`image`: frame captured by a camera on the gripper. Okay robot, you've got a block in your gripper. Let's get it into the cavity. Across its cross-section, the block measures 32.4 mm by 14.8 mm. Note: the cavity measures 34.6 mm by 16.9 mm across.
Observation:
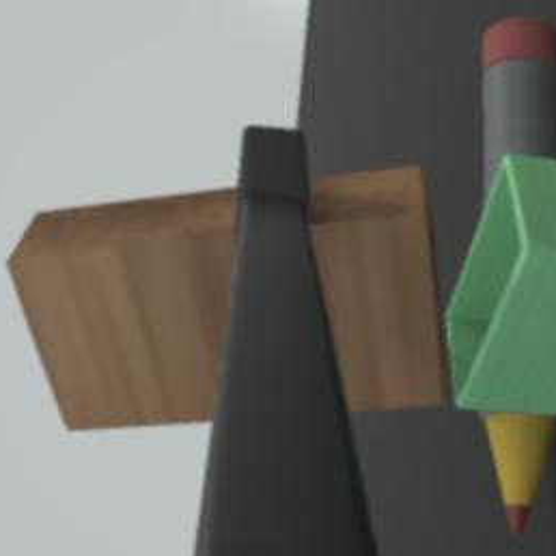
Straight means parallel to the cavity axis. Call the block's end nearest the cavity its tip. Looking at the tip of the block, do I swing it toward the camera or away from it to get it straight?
Away
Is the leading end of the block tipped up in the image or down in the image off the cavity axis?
up
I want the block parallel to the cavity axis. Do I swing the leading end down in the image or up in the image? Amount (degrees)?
down, 11°
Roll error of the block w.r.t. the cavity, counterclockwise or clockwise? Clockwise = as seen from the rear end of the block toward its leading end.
counterclockwise
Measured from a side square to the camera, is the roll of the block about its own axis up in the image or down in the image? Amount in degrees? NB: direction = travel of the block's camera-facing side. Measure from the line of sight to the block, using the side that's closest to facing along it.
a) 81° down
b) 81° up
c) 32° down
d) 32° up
c
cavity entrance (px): (480, 286)
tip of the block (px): (438, 286)
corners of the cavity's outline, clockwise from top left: (504, 162), (522, 248), (457, 400), (448, 316)
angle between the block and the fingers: 95°
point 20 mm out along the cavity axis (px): (347, 274)
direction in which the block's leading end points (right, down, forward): [0.98, -0.09, -0.17]
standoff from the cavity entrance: 6.2 mm
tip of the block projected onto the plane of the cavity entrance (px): (479, 290)
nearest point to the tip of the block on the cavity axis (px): (440, 283)
